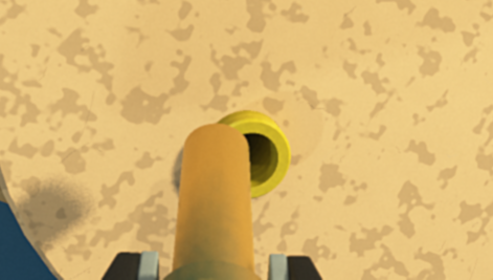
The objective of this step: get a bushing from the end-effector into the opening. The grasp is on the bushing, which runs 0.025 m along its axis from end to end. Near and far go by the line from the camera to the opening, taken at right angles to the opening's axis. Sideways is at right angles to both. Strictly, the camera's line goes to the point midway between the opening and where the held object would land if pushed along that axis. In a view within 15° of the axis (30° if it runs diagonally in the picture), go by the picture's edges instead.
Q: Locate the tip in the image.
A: (216, 150)
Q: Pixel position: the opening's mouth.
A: (250, 160)
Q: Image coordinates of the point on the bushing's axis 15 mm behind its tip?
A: (214, 241)
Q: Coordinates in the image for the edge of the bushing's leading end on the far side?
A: (230, 173)
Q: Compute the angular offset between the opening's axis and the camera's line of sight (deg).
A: 27 degrees
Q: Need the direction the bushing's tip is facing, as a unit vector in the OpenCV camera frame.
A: [0.01, -0.45, 0.89]
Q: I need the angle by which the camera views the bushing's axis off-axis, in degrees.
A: 37 degrees
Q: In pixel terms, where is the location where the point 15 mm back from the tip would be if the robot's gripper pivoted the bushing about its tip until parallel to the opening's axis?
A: (242, 207)
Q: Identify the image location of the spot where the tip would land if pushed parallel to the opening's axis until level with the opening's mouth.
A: (202, 121)
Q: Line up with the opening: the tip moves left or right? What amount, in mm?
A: right, 3.4 mm
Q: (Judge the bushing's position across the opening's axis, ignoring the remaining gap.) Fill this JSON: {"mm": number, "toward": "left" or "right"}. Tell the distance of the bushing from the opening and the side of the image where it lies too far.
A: {"mm": 3.4, "toward": "left"}
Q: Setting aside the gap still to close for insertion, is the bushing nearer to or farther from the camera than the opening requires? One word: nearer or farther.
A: nearer
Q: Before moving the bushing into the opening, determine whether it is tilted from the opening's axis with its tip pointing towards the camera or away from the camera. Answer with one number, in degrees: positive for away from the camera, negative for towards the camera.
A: -9
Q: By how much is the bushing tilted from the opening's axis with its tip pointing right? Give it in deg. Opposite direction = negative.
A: +16
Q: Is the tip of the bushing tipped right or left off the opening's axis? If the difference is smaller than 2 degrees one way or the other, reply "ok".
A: right
